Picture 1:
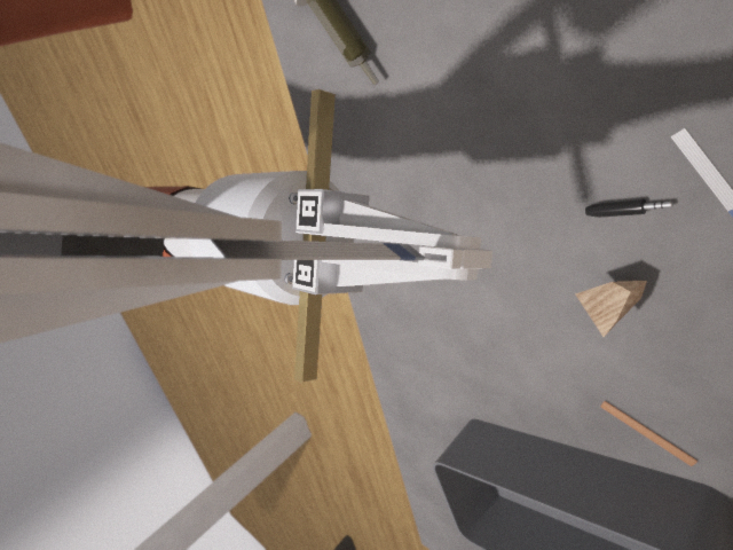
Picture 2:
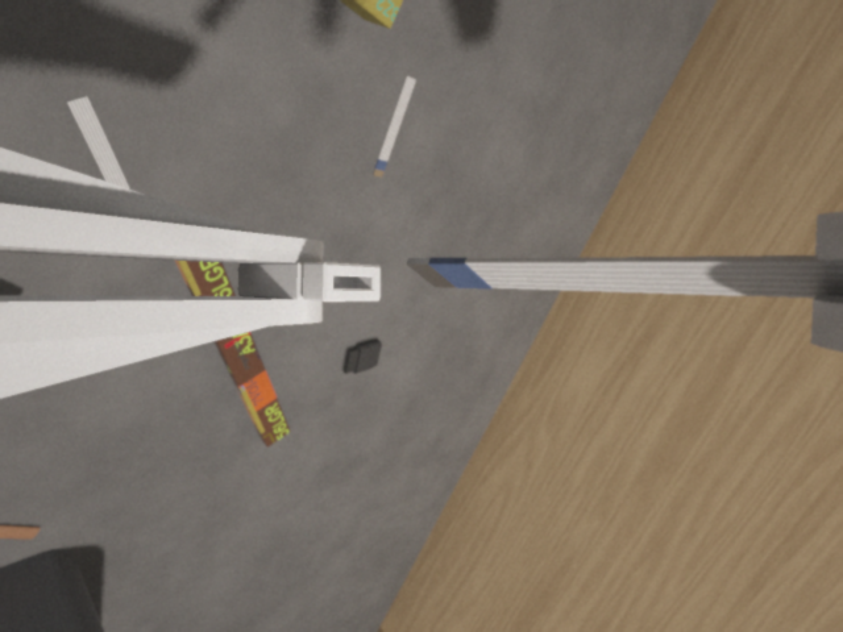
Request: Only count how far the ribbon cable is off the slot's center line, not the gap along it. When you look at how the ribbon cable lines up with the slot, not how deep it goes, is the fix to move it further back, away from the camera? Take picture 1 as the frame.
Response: Yes
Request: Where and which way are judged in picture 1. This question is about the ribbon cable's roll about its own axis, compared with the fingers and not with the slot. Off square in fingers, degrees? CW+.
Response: +30°
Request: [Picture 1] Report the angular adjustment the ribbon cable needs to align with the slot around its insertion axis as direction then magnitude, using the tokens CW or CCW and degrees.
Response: CCW 25
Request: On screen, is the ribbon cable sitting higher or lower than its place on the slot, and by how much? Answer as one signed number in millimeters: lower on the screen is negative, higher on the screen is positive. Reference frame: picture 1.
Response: +1.4 mm
